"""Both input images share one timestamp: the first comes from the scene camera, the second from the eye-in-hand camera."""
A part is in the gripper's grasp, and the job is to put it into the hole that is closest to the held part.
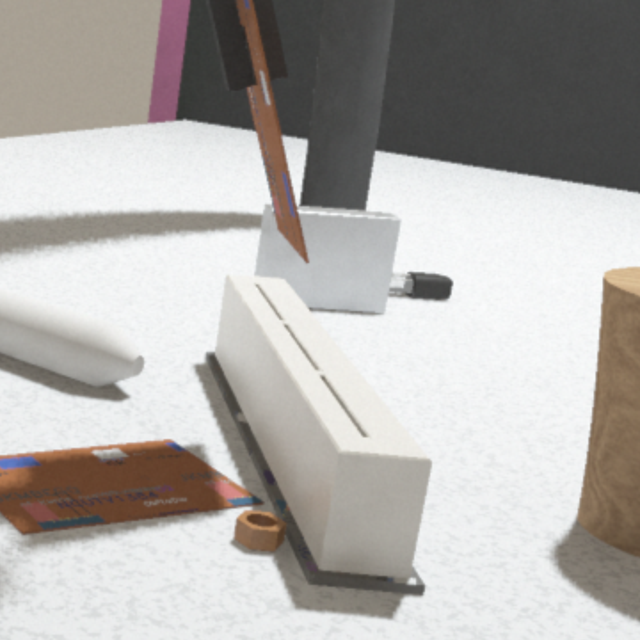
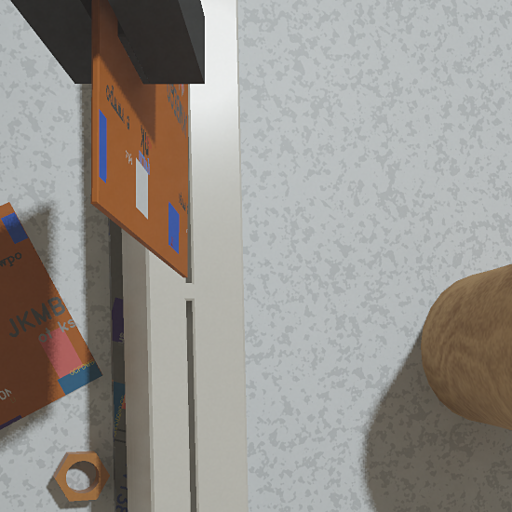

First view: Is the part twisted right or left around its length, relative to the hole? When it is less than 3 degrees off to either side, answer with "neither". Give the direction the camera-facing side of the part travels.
neither

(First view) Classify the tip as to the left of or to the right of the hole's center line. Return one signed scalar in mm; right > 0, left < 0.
-7.8

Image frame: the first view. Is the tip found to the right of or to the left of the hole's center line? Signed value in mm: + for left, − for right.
7.8

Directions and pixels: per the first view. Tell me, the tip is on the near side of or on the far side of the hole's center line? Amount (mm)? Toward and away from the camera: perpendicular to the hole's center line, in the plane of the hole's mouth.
4.1 mm to the near side

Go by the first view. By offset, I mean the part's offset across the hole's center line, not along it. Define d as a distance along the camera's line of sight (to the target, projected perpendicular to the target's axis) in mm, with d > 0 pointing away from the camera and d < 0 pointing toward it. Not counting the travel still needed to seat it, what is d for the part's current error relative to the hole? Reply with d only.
-4.1

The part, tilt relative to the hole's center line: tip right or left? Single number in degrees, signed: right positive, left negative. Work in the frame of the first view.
20

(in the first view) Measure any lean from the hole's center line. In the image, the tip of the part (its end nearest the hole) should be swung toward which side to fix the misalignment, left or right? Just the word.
left

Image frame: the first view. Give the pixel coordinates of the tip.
(292, 245)

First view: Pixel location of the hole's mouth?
(301, 345)

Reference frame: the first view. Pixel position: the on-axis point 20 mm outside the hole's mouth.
(309, 289)

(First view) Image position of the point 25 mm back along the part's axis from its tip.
(277, 174)

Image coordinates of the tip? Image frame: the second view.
(185, 149)

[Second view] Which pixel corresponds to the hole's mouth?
(186, 173)

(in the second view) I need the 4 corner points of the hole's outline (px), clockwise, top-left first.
(181, 66), (187, 67), (192, 279), (186, 279)

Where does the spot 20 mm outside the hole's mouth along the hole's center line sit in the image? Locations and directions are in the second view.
(207, 156)

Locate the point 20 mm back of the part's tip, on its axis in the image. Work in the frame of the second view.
(173, 123)

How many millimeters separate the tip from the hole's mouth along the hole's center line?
35.3 mm

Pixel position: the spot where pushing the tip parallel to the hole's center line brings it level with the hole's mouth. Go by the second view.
(153, 180)

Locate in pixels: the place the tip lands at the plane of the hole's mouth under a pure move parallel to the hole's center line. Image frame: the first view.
(277, 345)
